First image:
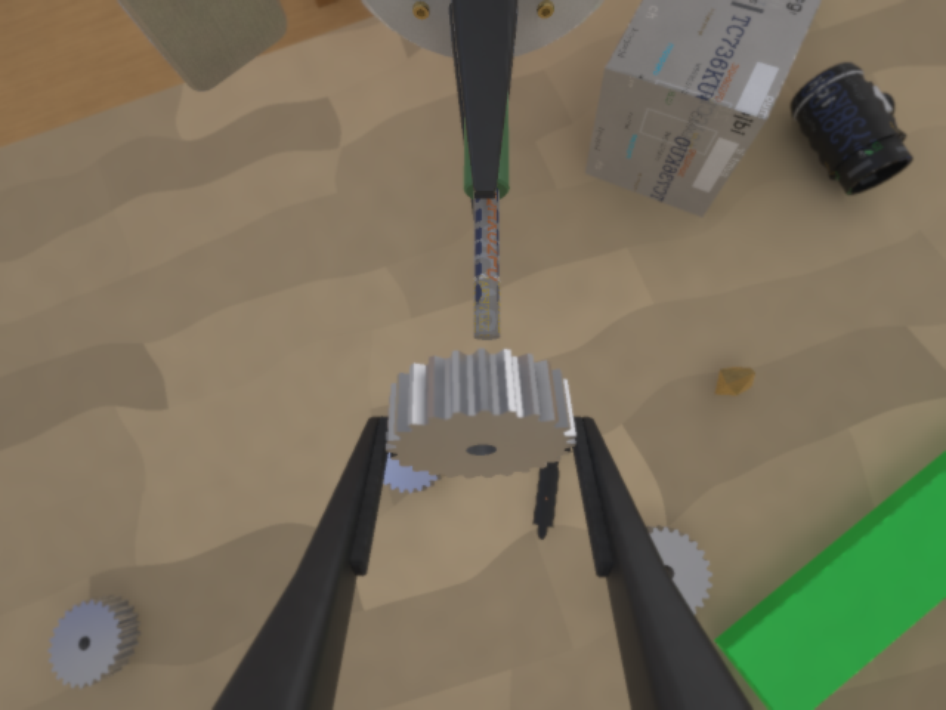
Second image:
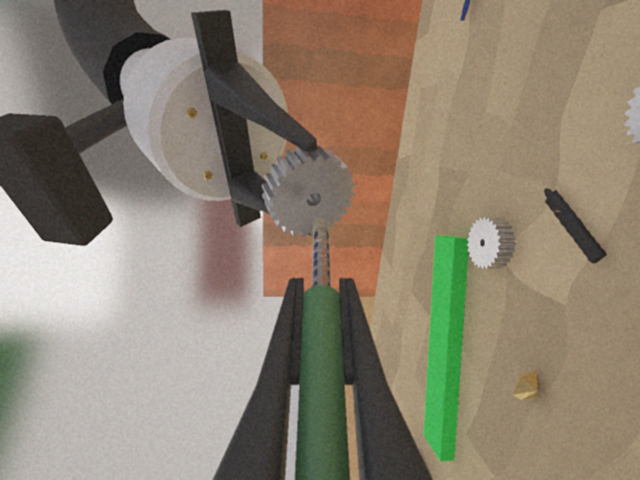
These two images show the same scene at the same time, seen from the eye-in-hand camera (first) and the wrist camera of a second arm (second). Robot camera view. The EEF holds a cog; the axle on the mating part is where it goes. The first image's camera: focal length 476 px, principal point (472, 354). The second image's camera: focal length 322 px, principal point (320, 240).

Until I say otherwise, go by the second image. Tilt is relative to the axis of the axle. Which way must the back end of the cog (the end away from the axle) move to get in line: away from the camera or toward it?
Toward it
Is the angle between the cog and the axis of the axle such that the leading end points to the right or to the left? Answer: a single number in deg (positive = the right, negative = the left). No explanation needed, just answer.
21
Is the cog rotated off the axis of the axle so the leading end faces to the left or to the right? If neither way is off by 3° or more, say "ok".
Right
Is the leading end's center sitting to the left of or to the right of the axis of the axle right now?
Left
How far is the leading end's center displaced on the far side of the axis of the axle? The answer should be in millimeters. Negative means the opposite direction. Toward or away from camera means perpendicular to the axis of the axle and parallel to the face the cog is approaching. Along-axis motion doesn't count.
-1.7
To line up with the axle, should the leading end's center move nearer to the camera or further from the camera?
Further
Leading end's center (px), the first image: (478, 395)
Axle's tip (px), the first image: (487, 337)
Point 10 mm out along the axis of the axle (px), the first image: (487, 382)
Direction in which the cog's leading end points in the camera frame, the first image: [-0.04, -0.85, 0.52]
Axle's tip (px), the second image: (321, 223)
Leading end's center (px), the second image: (314, 199)
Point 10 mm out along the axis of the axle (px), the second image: (321, 207)
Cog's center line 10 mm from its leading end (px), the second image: (305, 188)
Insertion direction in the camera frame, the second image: [0.00, 0.66, -0.75]
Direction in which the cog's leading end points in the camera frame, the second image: [0.36, 0.58, -0.73]
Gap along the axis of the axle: 13.0 mm
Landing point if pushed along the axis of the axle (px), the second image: (313, 219)
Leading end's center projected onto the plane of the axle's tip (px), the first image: (478, 334)
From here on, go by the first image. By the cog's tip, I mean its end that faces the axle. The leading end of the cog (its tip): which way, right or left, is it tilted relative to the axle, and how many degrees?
Left, 3°
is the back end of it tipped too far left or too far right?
right
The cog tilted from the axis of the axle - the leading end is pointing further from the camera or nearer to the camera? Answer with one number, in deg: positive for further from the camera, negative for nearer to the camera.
21
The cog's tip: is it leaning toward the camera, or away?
away
